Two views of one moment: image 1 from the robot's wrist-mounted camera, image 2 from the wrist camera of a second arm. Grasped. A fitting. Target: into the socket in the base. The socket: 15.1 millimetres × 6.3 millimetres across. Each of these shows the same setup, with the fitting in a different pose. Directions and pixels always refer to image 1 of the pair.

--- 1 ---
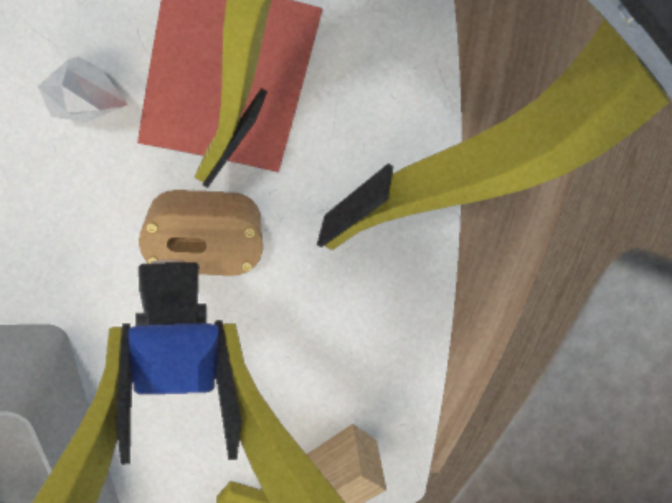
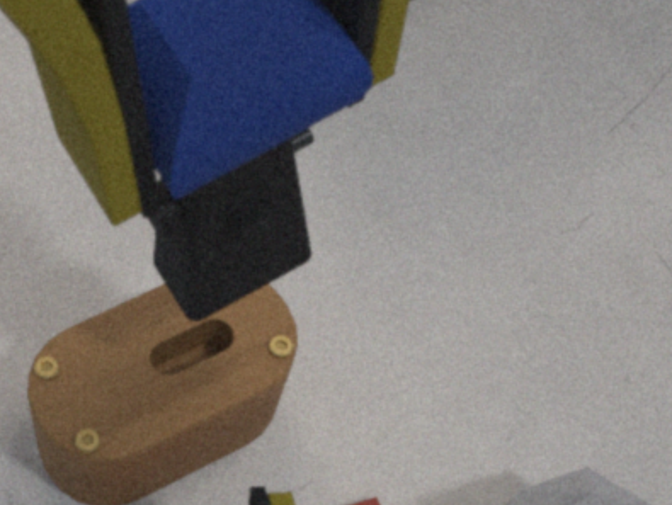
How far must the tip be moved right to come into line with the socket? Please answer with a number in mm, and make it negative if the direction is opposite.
5.0
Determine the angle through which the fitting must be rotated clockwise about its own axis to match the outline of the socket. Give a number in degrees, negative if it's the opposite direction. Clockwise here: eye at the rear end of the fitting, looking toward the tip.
0
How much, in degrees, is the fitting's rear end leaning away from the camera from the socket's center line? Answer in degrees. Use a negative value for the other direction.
-2
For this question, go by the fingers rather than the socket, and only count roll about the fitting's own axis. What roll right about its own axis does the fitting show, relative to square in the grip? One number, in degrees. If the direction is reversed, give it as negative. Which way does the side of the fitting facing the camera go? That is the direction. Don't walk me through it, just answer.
0
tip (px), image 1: [168, 266]
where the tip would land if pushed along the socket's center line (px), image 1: [173, 241]
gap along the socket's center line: 18.0 mm

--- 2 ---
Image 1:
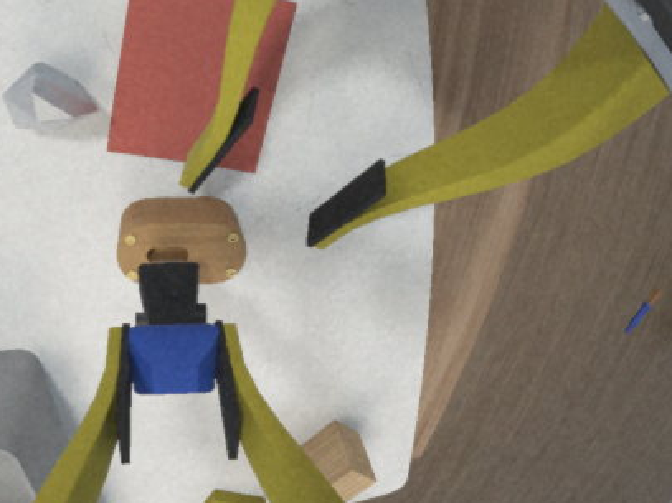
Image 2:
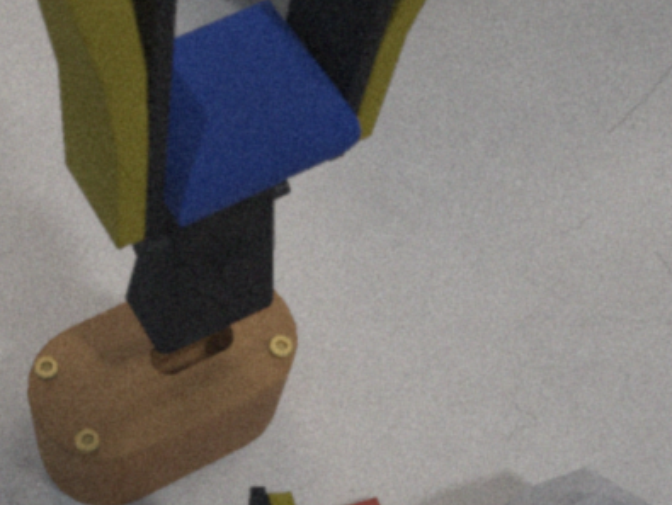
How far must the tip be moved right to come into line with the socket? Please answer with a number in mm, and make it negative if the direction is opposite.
0.0
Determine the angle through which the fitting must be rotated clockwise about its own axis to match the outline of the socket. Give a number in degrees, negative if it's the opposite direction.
0
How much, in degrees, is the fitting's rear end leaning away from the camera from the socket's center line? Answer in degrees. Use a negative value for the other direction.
0
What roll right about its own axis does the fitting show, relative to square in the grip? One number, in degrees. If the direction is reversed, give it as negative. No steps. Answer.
0
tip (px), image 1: [168, 266]
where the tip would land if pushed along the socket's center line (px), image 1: [167, 255]
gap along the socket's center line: 7.4 mm

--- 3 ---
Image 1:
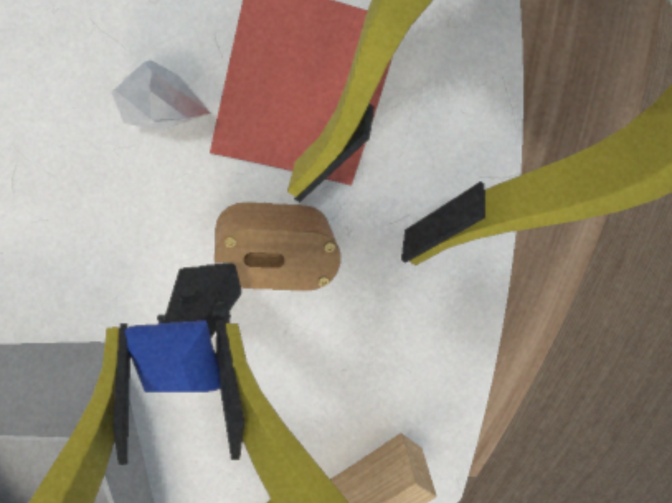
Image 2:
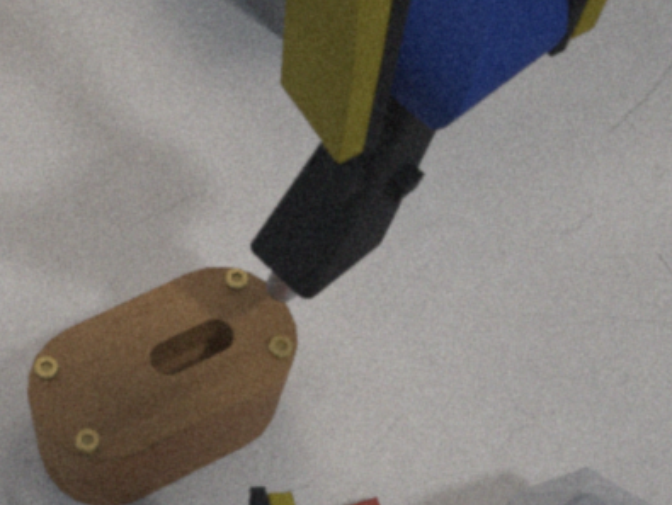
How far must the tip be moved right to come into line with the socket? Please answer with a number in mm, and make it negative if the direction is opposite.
17.2
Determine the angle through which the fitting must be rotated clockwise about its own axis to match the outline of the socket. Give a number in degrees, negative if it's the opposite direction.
16
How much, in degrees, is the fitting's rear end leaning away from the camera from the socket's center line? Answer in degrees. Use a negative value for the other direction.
-2
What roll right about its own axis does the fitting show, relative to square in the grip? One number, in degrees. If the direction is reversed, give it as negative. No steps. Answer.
-16
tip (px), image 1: [215, 269]
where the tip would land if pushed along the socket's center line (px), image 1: [216, 254]
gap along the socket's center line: 10.6 mm

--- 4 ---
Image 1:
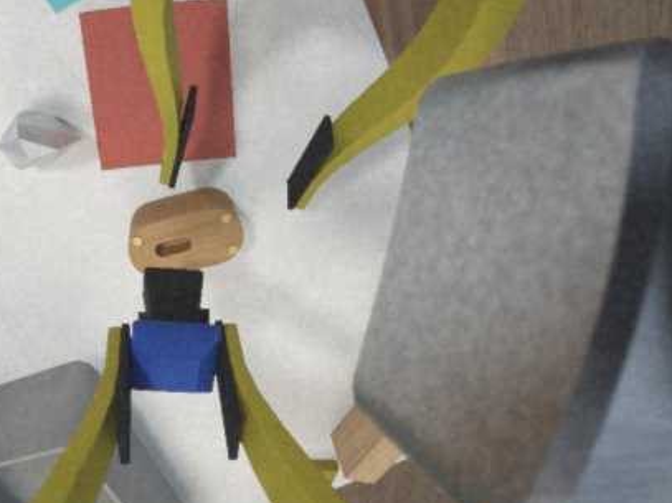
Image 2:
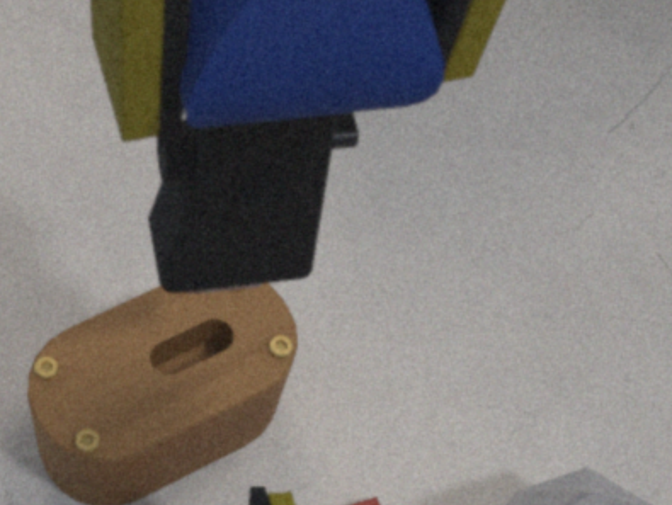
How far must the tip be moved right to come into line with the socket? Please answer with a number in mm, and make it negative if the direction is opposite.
0.8
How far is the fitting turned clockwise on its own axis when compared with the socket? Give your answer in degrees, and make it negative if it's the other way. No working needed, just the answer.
19
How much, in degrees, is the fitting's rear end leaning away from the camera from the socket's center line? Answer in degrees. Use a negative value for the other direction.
-3
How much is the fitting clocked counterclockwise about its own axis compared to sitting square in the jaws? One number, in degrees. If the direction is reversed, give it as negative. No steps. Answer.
-5
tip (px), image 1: [172, 273]
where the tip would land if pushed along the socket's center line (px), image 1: [170, 237]
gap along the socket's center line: 28.6 mm
